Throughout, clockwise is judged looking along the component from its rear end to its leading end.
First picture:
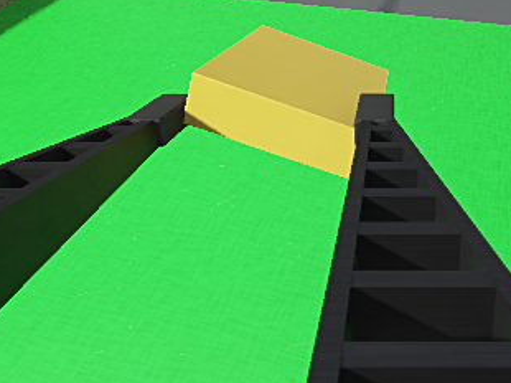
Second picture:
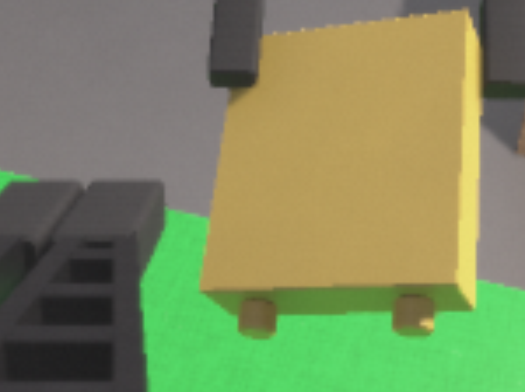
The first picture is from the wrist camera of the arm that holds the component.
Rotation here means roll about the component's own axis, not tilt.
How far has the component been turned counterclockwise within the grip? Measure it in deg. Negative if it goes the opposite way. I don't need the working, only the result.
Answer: -20
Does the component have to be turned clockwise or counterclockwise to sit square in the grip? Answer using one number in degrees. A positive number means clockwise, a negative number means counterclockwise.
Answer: -20
